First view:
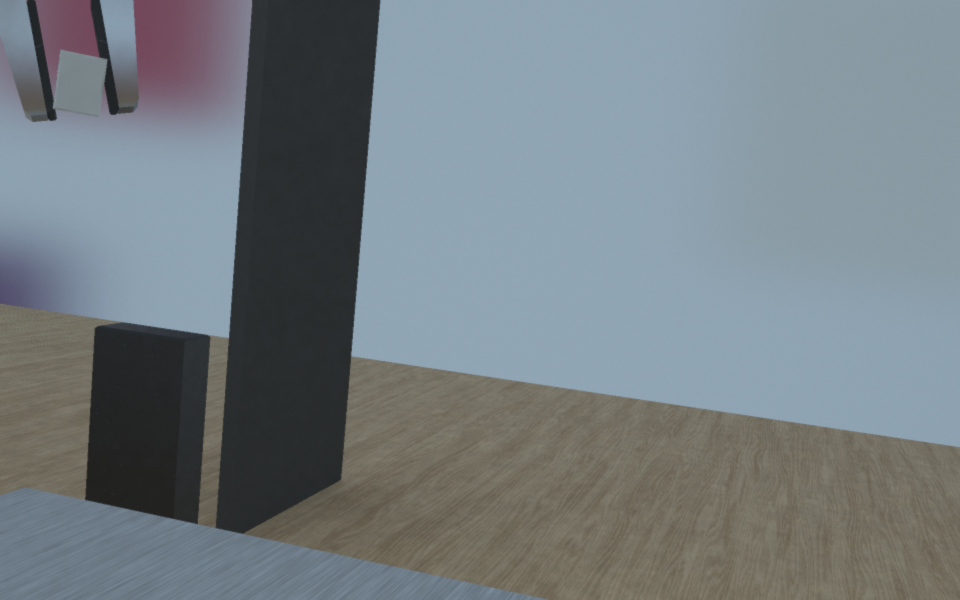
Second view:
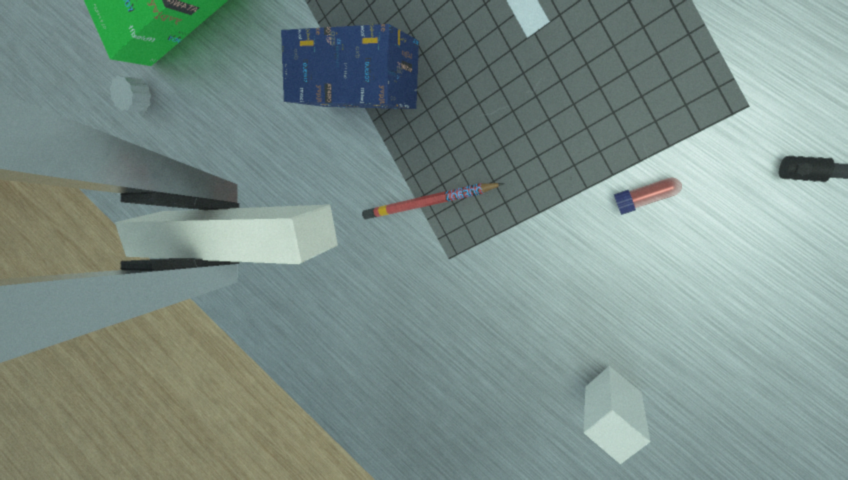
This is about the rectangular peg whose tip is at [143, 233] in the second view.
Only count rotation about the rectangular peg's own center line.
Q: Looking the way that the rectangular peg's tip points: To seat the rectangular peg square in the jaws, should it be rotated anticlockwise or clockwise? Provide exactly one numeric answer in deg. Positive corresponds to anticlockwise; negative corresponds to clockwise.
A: -17
